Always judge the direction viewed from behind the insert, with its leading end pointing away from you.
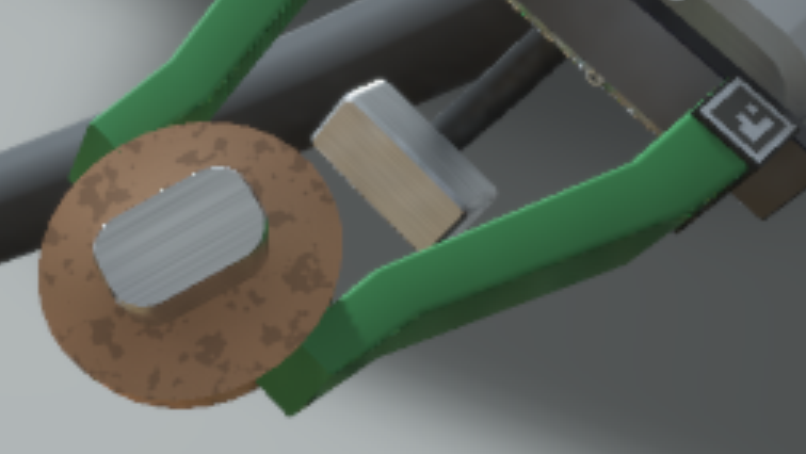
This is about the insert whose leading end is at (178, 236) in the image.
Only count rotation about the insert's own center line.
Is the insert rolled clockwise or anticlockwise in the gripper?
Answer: Anticlockwise

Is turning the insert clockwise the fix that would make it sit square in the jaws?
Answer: Yes
